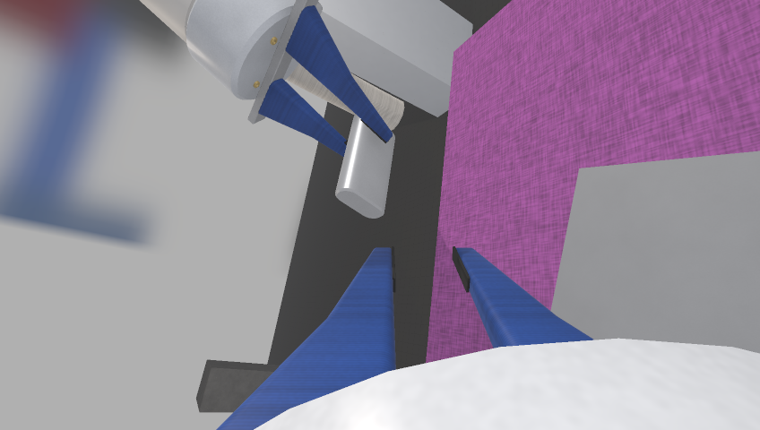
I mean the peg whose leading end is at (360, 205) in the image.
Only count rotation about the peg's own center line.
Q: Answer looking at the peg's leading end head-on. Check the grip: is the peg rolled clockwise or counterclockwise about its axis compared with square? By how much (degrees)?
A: Clockwise, 16°
